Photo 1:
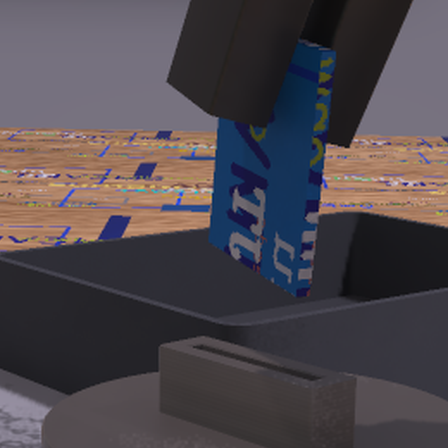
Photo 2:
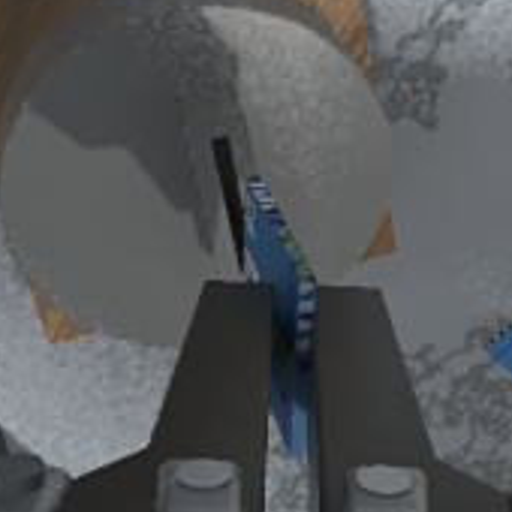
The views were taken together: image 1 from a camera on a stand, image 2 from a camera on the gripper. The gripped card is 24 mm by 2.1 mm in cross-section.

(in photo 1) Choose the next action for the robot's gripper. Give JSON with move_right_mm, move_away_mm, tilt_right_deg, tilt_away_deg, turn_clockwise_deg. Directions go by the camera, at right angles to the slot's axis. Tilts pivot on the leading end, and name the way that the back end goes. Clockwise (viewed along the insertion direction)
{"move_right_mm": 0.0, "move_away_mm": -0.1, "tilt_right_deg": -4, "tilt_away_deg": 7, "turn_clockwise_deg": -14}
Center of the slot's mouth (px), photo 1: (254, 360)
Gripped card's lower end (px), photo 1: (256, 268)
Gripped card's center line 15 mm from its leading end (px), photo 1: (266, 161)
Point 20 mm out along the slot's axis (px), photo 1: (257, 218)
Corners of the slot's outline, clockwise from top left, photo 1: (189, 345), (202, 343), (325, 377), (311, 380)
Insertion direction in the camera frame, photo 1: [-0.02, 0.96, 0.28]
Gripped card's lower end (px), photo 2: (249, 254)
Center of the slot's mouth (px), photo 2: (234, 207)
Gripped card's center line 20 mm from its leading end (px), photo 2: (280, 320)
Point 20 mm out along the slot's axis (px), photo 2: (259, 281)
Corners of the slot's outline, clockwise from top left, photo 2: (210, 140), (227, 136), (256, 268), (240, 273)
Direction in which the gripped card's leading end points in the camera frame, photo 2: [-0.26, -0.35, 0.90]
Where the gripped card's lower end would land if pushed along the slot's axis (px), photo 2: (234, 207)
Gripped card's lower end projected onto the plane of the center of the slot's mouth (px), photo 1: (254, 360)

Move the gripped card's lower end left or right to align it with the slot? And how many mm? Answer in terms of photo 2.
0.0 mm
